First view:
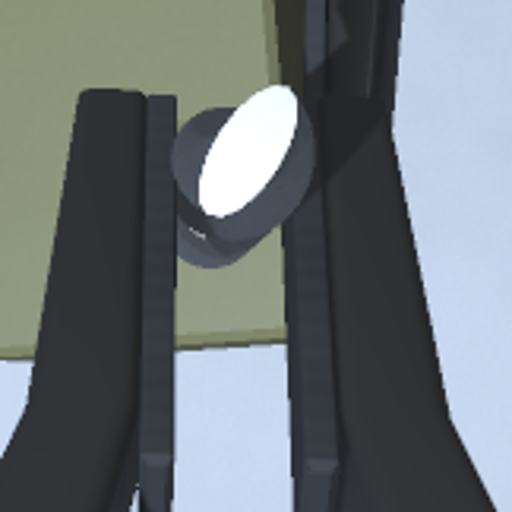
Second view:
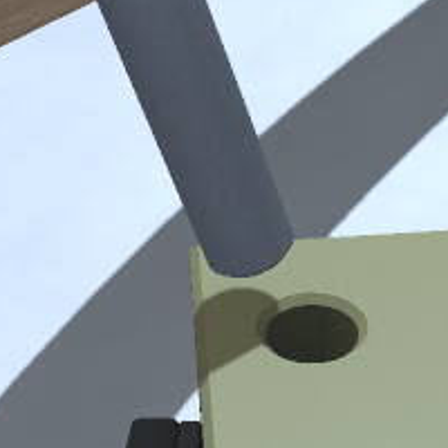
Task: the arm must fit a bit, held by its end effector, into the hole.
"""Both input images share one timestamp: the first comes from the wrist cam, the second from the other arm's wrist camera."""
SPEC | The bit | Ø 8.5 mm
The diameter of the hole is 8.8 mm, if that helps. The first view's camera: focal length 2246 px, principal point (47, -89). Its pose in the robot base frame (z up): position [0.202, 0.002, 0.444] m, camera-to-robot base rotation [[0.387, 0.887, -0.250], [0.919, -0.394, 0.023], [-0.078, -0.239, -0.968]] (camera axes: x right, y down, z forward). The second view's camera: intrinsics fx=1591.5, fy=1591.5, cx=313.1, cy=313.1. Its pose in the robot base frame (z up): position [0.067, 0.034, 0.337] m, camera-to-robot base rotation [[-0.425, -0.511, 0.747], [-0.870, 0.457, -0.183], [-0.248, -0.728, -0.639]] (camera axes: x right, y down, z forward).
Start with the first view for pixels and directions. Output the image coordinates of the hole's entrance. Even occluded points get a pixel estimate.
(168, 177)
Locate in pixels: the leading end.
(209, 219)
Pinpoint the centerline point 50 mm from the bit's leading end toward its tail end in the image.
(233, 176)
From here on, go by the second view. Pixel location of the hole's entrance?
(311, 327)
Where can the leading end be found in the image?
(253, 254)
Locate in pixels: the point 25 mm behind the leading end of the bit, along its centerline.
(160, 22)
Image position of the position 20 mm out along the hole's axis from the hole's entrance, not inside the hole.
(311, 144)
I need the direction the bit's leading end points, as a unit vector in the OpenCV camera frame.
[0.29, 0.75, 0.60]
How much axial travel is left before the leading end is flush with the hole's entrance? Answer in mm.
5 mm
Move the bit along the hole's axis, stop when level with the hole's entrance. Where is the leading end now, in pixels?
(254, 300)
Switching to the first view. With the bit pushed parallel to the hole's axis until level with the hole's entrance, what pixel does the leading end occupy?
(225, 223)
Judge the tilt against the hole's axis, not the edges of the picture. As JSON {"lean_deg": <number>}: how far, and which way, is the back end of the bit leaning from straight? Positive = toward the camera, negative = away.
{"lean_deg": 16.1}
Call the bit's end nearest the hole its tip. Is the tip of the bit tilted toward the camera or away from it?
away
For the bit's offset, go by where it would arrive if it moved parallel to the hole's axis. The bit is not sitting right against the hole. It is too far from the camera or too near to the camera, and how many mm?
Too near to the camera, by 6 mm.
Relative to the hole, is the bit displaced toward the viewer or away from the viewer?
Toward the viewer
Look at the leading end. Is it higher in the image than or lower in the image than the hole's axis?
Lower
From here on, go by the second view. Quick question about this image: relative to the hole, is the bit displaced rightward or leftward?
It's displaced leftward.
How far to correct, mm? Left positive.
-5 mm
